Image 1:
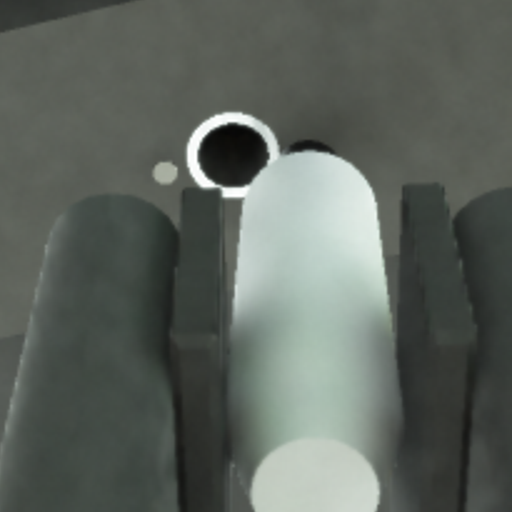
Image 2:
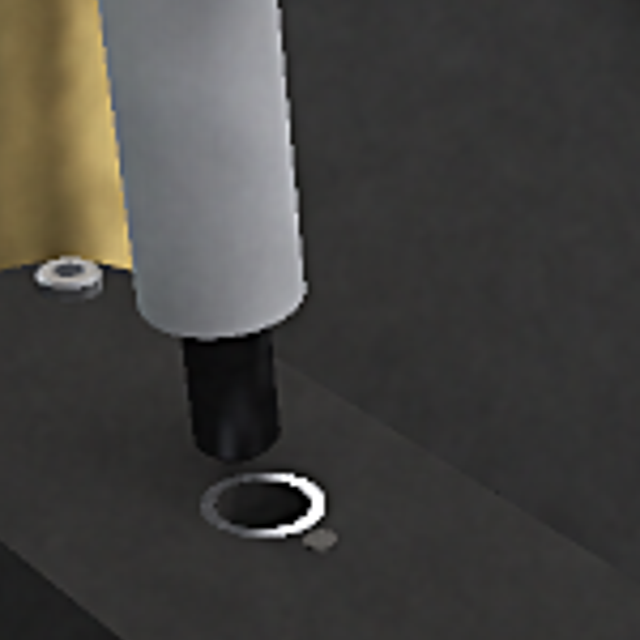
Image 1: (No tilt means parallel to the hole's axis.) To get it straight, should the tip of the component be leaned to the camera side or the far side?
Lean it 6° to the camera side.

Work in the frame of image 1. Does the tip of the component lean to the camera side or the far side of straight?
It leans to the far side, by 6°.

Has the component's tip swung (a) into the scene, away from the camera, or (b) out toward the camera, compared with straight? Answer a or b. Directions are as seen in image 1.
a

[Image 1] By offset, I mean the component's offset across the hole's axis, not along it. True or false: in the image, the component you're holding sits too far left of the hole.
False

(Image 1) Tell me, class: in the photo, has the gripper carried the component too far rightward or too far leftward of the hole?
It has carried it too far rightward.

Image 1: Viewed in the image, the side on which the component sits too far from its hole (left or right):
Right

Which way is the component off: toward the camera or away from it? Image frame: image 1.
Away from the camera, 1.0 mm.

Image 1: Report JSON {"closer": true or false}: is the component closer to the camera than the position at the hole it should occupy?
{"closer": false}
